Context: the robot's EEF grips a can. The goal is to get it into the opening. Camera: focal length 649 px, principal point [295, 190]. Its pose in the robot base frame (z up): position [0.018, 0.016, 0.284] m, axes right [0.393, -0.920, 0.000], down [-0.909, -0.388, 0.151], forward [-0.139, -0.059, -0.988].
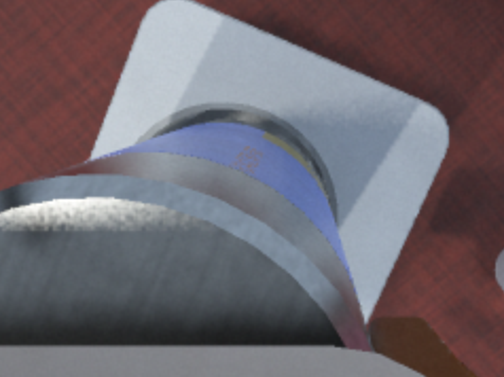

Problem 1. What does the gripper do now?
Shift the can 1.8 mm left. Then guide it straight in.

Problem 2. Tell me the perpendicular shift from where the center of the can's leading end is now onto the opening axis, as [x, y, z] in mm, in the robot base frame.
[-0.3, 1.8, 0.0]

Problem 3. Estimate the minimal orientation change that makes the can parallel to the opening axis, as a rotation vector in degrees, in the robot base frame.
[0, 0, 0]

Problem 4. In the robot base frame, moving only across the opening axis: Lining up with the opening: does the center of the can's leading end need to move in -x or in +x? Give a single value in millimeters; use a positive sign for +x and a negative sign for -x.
-0.3

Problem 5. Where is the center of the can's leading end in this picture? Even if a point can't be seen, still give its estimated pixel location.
[229, 219]

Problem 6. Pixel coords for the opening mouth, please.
[224, 216]

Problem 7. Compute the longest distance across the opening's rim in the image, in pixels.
214 px

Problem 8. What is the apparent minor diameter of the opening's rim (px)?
208 px

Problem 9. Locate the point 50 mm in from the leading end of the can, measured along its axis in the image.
[206, 264]

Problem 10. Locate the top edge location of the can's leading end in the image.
[227, 126]

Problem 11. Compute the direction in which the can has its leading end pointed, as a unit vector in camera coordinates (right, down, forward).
[0.00, -0.15, 0.99]

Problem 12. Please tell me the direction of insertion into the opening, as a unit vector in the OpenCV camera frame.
[0.00, -0.15, 0.99]

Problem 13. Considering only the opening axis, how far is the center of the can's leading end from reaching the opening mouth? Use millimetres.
Hard to tell from nearly end-on: about 0 to 16 mm. A side view would settle it.

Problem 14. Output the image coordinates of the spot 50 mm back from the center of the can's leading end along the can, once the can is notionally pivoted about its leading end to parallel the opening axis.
[206, 264]

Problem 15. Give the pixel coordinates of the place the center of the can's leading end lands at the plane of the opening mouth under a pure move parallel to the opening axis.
[230, 218]
